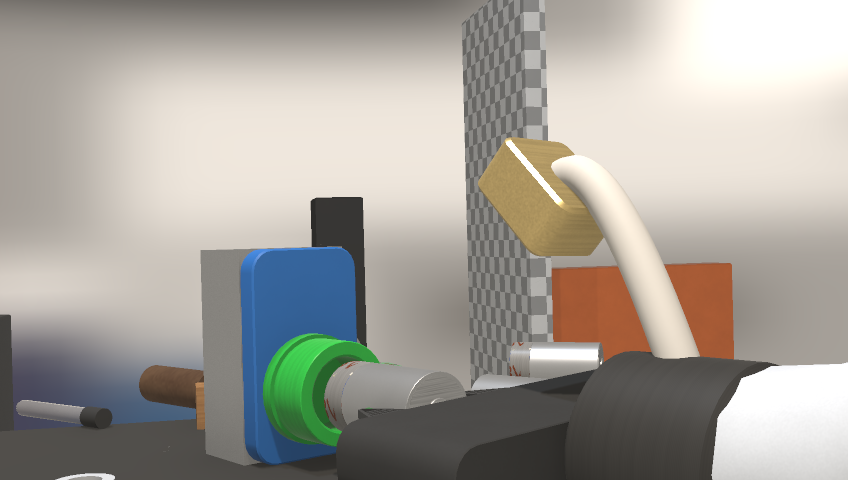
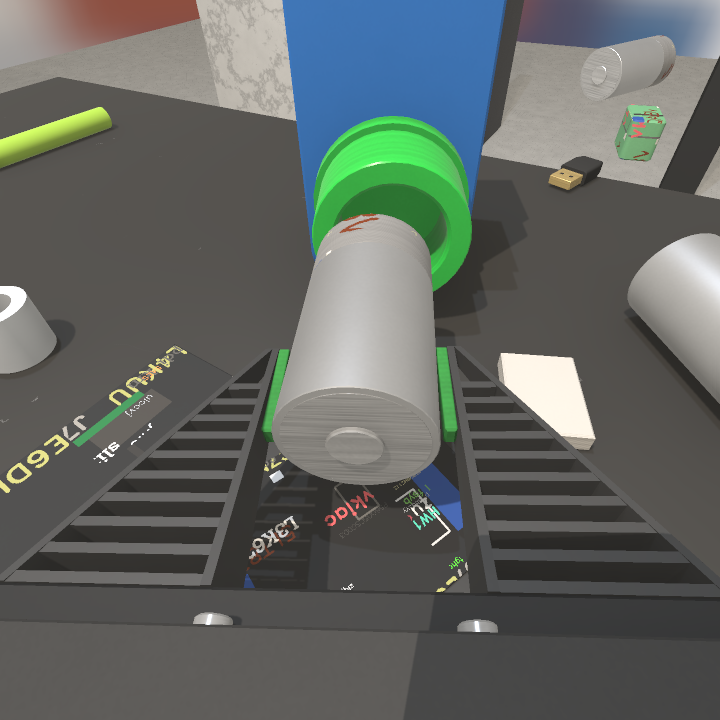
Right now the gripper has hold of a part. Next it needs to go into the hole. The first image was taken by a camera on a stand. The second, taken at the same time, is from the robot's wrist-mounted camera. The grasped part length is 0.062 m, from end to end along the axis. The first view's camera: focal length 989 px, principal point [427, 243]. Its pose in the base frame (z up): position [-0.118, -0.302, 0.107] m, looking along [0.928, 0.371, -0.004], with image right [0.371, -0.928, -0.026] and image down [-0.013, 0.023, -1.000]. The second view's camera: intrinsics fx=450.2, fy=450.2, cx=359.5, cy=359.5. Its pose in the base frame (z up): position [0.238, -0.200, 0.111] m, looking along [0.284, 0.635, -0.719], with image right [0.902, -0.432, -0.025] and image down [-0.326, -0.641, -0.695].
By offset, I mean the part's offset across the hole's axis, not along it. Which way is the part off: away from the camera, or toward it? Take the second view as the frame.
toward
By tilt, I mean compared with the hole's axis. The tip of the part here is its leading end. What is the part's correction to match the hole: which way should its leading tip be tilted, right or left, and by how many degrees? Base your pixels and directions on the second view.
Left, 2 degrees
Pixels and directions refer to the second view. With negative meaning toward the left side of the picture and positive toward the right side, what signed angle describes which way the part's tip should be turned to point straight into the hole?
-2°
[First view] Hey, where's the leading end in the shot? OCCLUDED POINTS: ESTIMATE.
[354, 396]
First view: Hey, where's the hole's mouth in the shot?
[345, 394]
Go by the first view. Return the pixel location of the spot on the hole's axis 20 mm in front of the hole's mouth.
[370, 398]
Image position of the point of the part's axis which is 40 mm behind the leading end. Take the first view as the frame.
[406, 406]
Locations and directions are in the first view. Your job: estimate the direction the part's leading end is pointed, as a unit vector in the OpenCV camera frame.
[-0.62, 0.02, 0.79]
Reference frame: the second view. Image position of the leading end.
[373, 266]
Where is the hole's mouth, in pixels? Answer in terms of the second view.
[391, 241]
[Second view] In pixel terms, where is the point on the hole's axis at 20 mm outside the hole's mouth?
[391, 279]
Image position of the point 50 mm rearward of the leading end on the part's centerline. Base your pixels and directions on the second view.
[359, 399]
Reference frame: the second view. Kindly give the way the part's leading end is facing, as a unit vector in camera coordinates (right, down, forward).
[0.08, -0.71, 0.70]
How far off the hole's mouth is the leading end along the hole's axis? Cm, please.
1.5 cm
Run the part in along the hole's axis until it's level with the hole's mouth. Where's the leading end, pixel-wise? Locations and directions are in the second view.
[374, 239]
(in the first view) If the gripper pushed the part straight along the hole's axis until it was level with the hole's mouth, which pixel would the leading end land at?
[335, 393]
